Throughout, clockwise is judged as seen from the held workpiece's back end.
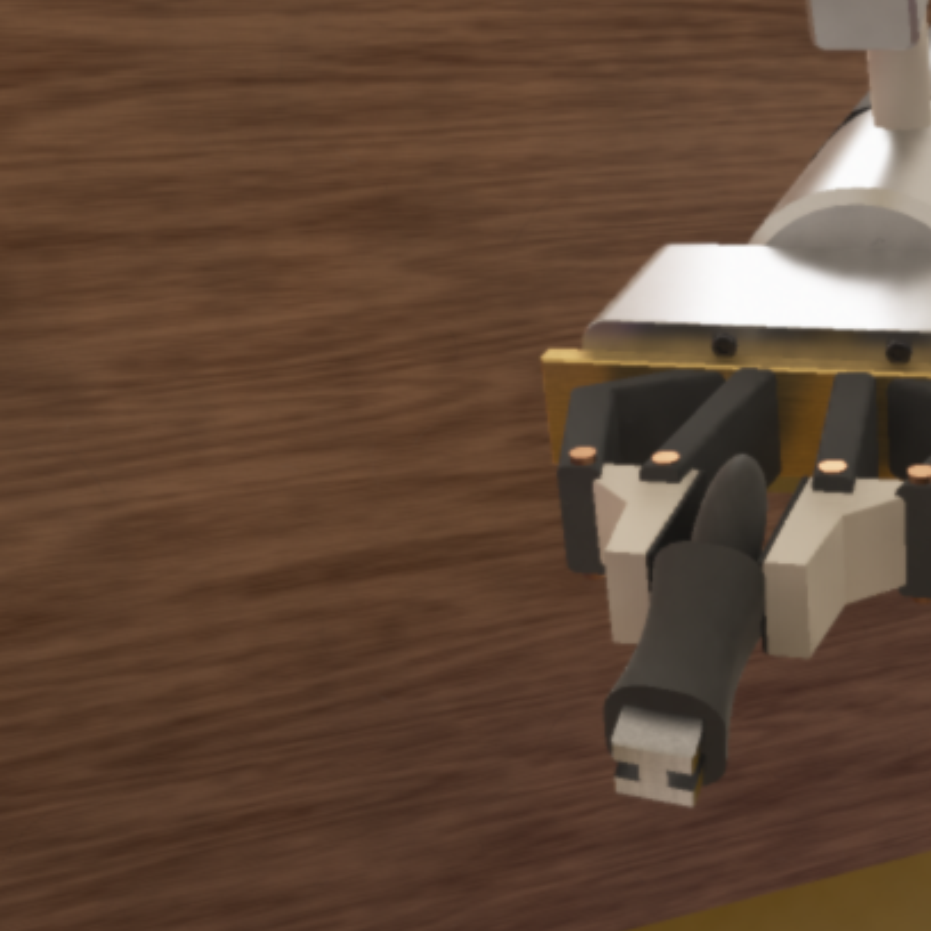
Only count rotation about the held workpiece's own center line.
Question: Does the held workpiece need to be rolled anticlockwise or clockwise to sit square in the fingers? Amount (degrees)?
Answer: 8° clockwise
